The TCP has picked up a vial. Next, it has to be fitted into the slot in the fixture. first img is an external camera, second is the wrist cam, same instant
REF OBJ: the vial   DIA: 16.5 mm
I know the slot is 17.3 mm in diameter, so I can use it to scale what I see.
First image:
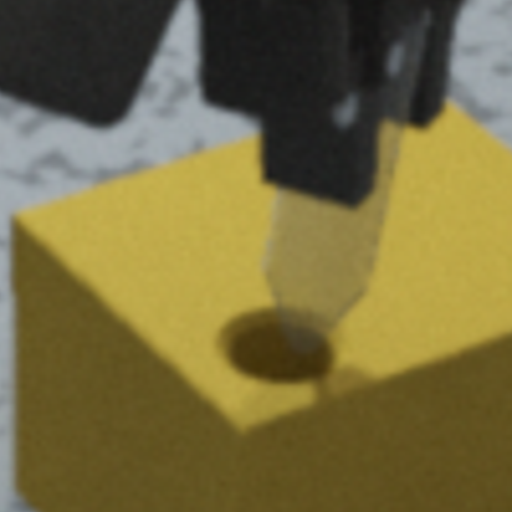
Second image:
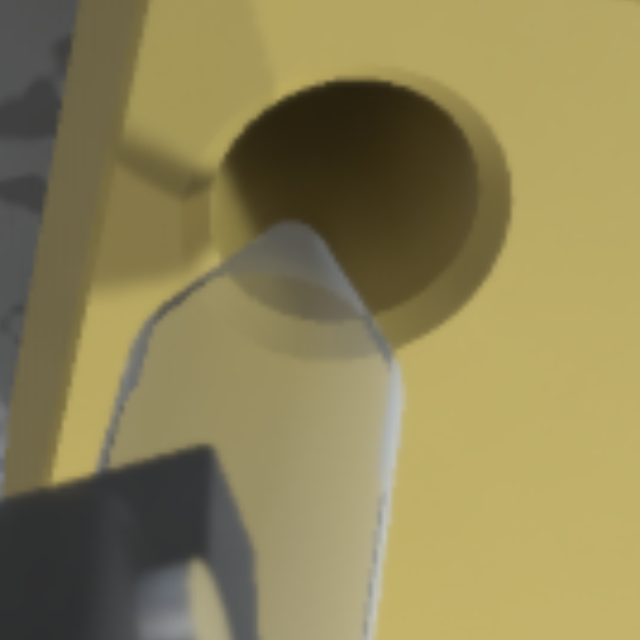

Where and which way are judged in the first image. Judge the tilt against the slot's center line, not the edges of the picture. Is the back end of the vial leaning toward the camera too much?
Yes

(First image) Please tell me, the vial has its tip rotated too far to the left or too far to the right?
Too far to the left.

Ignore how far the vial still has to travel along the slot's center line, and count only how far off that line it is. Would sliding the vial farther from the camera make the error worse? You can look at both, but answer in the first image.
No

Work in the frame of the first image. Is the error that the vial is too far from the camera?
No

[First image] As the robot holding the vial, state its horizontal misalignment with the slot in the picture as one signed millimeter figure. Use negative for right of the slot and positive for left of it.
-3.1 mm

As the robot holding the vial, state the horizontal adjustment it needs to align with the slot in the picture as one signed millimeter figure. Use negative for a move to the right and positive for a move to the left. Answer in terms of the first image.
+3.1 mm

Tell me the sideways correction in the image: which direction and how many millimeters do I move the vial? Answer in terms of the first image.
Left, 3.1 mm
